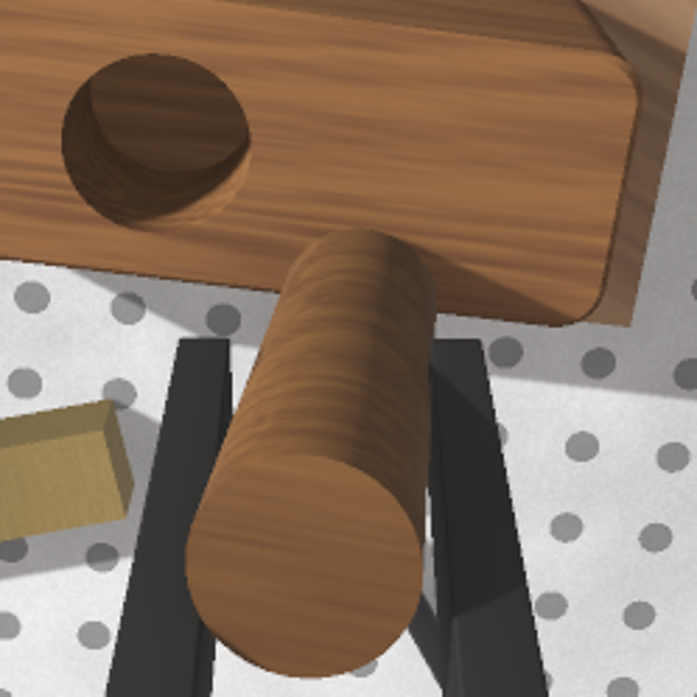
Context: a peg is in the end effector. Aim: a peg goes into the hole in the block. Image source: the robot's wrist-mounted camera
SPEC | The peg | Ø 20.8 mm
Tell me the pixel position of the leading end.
[359, 303]

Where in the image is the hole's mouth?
[156, 144]

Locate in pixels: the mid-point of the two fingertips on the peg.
[330, 390]

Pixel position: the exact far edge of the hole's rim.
[146, 232]

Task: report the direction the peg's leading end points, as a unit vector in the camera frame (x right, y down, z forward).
[0.07, -0.14, 0.99]

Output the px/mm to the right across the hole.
7.6

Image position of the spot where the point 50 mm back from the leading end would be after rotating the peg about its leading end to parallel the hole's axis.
[367, 526]

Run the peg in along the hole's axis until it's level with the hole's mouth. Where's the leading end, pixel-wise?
[359, 297]

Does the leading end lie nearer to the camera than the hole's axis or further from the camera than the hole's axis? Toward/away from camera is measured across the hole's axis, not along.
Further

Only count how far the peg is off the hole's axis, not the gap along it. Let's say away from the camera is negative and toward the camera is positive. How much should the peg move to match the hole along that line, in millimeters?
+18.0 mm

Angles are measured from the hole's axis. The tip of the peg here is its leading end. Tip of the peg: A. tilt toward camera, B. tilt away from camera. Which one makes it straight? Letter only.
A

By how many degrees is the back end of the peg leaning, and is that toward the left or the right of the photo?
5.9°, toward the left.

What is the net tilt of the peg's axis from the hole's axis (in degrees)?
8.1°
